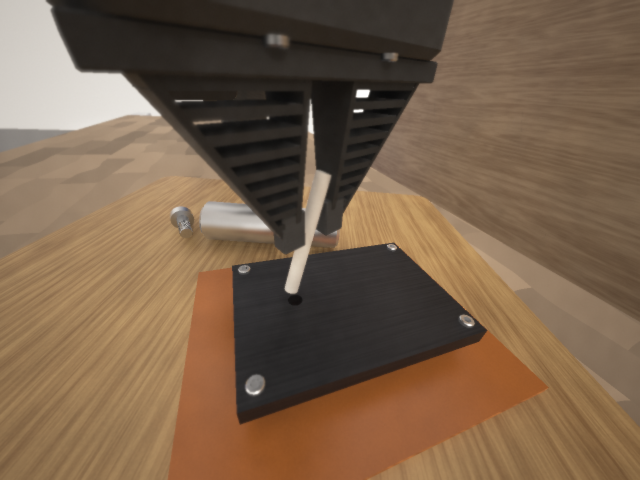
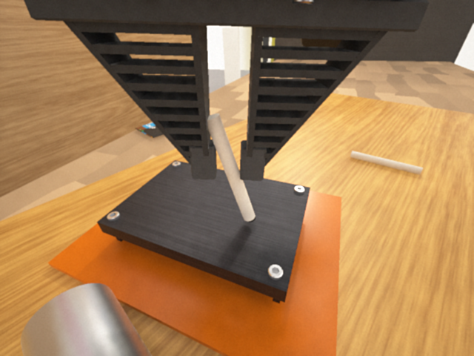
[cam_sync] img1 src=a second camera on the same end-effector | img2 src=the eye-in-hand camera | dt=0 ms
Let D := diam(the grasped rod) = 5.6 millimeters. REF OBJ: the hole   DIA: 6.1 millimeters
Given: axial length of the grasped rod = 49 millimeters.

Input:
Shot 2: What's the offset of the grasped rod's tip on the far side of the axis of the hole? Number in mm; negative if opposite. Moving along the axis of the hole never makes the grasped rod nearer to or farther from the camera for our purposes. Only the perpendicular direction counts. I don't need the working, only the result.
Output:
-3.2
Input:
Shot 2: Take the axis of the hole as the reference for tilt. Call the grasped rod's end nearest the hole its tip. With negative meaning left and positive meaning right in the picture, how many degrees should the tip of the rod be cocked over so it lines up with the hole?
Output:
-15°
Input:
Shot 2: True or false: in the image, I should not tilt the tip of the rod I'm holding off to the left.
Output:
False
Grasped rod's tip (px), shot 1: [291, 289]
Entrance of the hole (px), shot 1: [295, 300]
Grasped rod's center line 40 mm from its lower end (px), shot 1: [316, 198]
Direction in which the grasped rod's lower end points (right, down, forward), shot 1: [-0.27, 0.89, 0.38]
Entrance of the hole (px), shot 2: [249, 217]
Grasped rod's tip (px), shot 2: [249, 216]
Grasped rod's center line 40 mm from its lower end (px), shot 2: [220, 140]
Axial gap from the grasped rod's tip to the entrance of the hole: 3.6 mm
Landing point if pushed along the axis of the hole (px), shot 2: [249, 222]
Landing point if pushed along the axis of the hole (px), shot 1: [291, 295]
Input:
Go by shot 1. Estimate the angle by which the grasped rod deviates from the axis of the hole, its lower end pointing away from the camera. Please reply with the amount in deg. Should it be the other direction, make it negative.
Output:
-8
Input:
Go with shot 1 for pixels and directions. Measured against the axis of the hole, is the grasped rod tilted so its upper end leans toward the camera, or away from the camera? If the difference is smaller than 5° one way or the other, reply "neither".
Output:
Away
